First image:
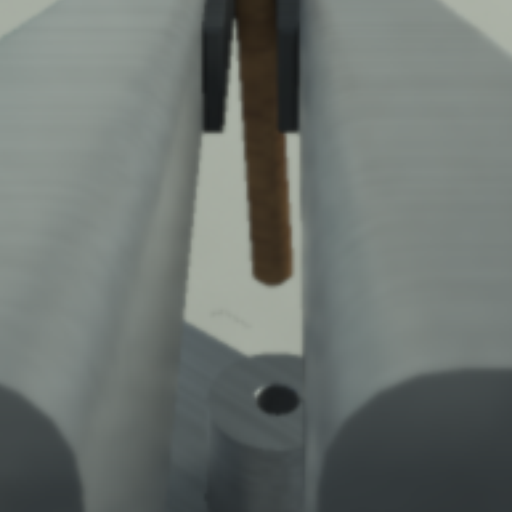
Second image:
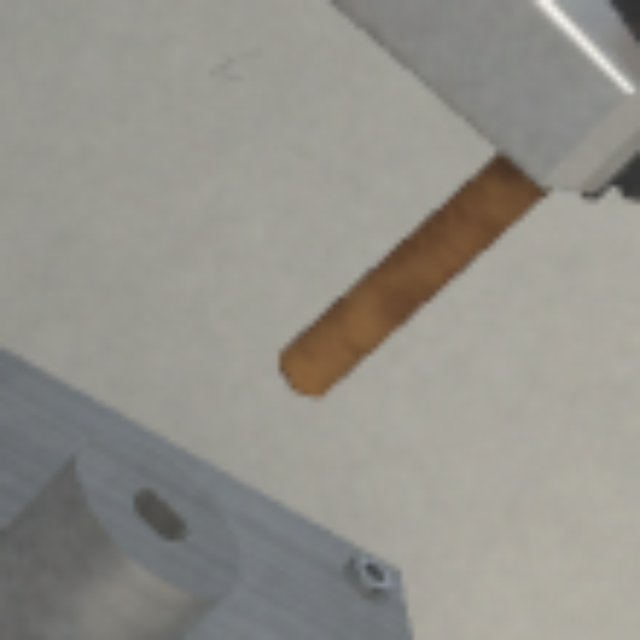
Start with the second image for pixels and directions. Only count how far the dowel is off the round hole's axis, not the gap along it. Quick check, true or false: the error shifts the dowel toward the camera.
False

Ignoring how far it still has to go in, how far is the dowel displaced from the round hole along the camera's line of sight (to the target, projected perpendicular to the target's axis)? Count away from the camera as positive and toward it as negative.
+0.7 mm

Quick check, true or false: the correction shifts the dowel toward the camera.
True

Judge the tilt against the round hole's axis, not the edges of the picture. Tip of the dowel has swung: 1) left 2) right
1

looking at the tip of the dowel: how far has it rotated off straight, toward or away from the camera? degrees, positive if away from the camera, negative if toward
-3°
